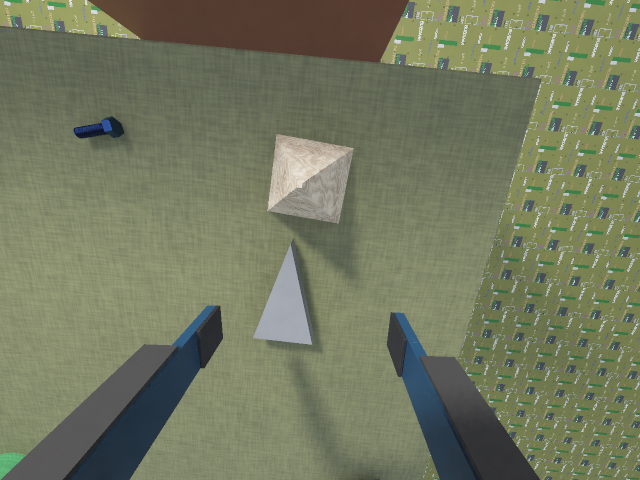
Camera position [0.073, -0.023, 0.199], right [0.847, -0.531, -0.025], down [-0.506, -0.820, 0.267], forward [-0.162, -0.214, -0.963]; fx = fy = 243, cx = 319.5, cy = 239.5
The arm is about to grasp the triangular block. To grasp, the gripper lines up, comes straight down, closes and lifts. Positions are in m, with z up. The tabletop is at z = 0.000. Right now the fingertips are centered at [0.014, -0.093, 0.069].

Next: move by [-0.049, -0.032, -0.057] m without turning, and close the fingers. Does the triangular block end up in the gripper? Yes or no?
Yes

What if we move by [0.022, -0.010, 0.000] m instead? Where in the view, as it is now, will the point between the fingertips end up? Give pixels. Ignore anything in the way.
[342, 321]

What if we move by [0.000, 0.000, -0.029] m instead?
[308, 300]
